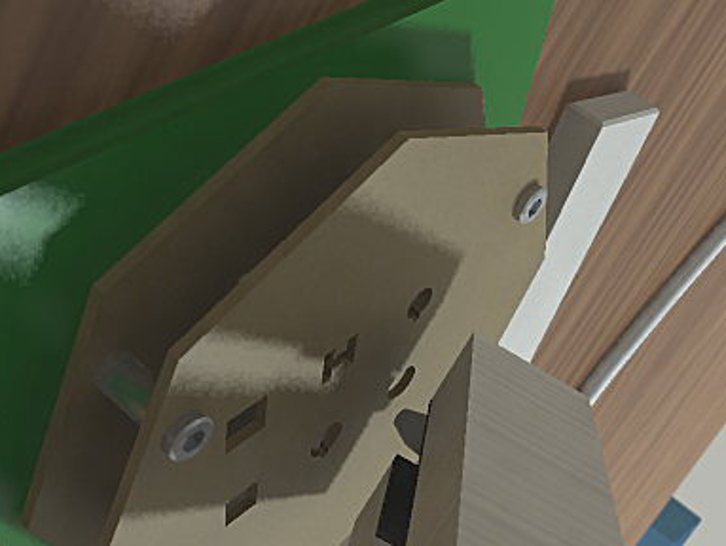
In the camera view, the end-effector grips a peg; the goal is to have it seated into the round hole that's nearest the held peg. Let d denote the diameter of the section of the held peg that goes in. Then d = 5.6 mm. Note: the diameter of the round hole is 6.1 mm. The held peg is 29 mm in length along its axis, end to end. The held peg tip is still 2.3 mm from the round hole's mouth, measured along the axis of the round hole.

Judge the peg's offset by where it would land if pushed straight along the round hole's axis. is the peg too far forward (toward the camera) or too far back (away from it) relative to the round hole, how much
too far back, 2 mm
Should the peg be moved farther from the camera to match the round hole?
No
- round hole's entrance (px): [401, 383]
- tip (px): [400, 416]
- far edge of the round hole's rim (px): [406, 387]
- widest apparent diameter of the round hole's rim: 41 px
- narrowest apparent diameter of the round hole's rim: 14 px
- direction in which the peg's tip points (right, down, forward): [-0.76, -0.59, 0.28]
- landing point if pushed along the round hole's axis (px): [388, 406]
